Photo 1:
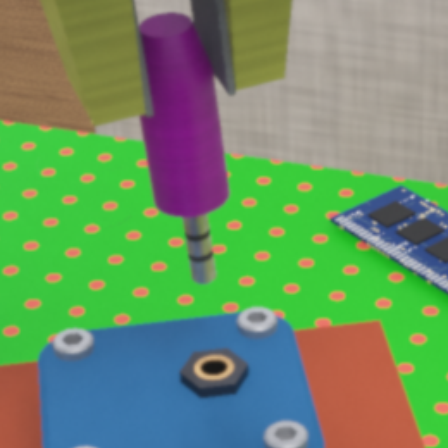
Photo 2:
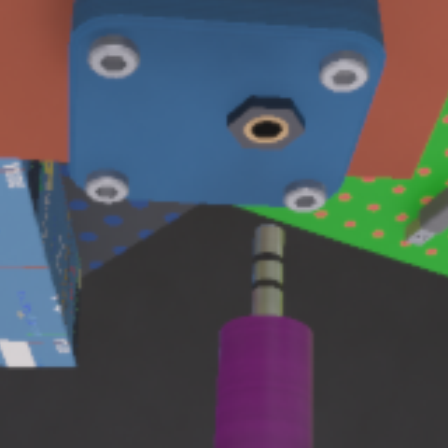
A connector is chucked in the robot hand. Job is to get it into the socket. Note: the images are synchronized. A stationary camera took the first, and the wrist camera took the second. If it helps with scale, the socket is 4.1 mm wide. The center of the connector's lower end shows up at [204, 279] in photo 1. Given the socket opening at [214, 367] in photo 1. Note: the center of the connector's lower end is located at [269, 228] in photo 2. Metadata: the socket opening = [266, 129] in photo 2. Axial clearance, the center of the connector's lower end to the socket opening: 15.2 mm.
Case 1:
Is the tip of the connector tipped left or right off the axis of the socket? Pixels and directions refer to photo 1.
Right

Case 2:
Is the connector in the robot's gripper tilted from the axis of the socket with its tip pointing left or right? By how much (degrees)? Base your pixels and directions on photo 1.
Right, 4 degrees

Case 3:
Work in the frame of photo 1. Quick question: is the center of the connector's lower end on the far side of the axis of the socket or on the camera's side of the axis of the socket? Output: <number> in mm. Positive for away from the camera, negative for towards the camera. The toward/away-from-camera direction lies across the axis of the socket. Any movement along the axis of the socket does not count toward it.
+0.6

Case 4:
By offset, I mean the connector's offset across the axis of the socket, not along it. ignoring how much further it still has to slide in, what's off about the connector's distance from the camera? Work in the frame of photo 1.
it's too far

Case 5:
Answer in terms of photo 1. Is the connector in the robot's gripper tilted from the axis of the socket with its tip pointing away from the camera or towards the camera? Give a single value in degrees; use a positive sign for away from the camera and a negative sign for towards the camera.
+1

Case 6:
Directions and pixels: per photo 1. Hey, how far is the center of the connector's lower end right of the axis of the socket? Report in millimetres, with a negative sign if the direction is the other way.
-0.5
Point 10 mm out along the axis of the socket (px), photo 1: [210, 311]
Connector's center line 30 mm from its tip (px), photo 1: [176, 93]
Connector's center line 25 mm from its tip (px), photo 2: [263, 425]
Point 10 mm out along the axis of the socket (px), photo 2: [269, 195]
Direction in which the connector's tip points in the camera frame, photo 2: [0.00, -0.75, 0.66]
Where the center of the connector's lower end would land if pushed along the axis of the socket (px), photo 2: [264, 126]
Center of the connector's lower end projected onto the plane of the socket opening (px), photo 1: [210, 365]

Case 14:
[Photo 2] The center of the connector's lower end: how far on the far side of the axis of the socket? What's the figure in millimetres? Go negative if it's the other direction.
-0.7
